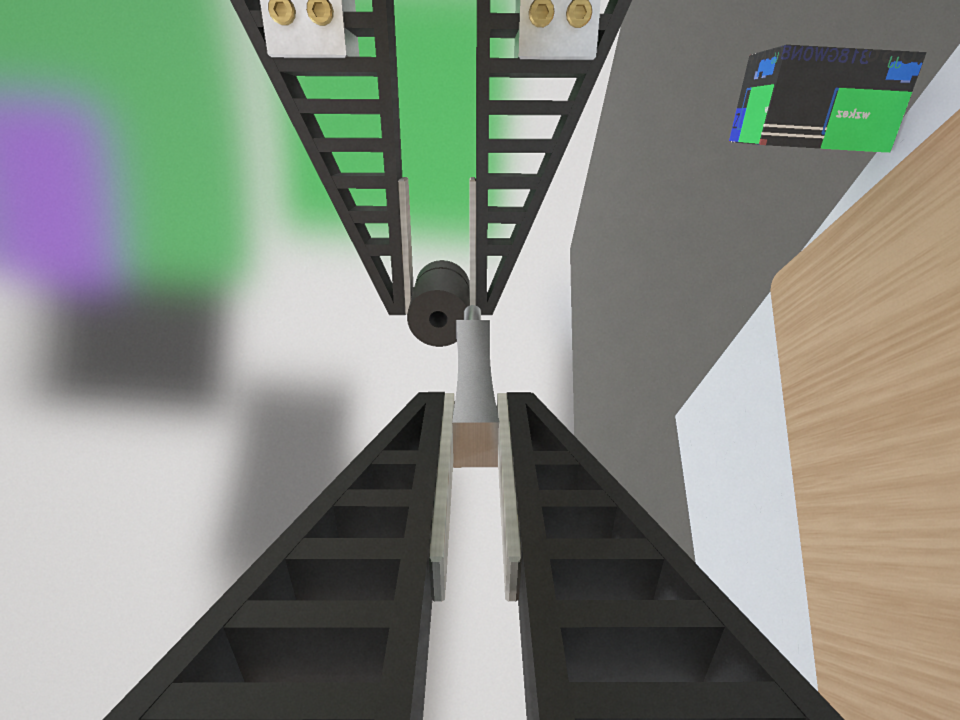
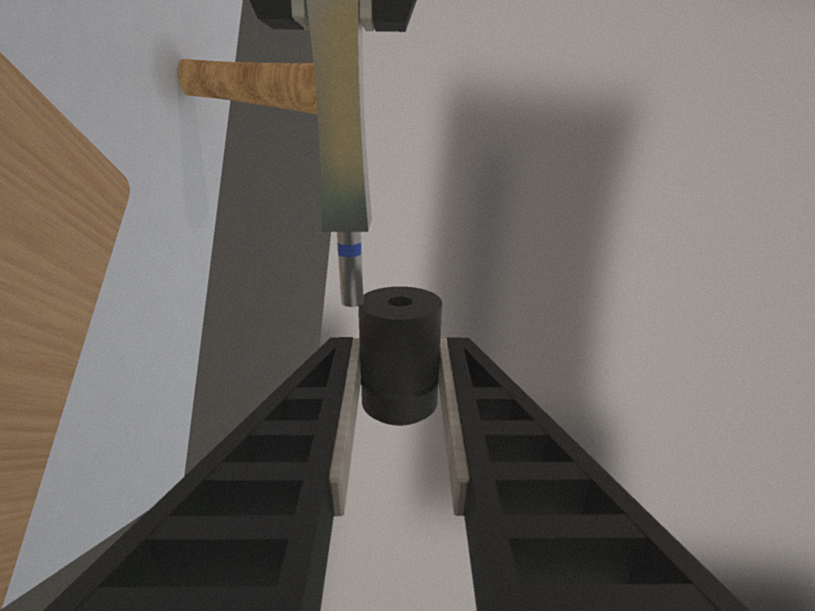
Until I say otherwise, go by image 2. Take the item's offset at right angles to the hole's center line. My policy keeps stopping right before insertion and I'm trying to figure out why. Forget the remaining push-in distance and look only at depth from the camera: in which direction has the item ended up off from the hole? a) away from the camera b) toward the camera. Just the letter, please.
b
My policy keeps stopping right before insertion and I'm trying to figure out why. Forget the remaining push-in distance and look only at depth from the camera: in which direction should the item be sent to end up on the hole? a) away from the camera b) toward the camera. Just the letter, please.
a
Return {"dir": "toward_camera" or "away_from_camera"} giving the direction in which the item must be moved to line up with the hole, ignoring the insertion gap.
{"dir": "away_from_camera"}
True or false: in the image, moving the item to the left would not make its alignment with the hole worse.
False
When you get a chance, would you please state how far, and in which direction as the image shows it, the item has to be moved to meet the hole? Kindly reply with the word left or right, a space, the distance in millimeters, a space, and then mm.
right 8.9 mm
